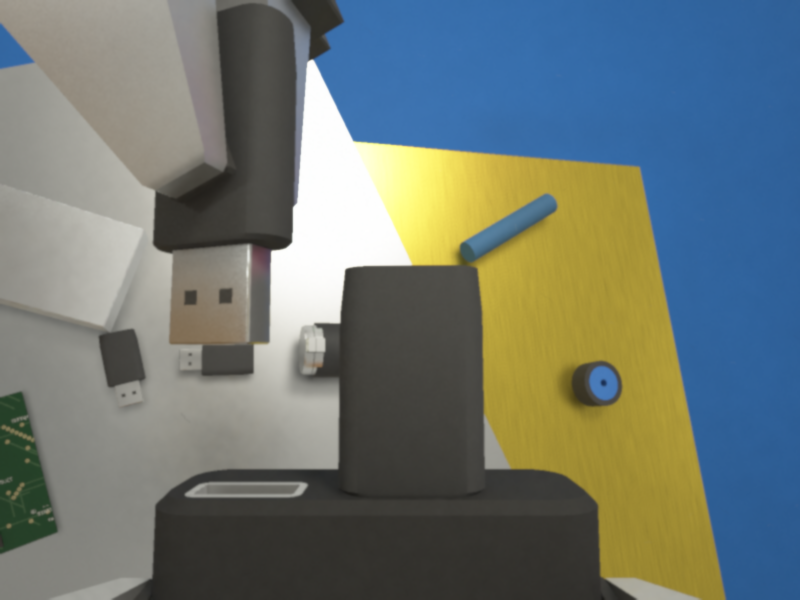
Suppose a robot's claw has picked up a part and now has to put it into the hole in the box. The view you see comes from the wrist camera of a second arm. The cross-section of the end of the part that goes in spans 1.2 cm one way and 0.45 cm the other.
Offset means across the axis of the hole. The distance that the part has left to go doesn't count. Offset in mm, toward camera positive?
3.9 mm
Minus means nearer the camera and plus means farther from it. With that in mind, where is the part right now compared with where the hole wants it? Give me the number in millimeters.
-3.9 mm
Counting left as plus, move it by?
-4.0 mm
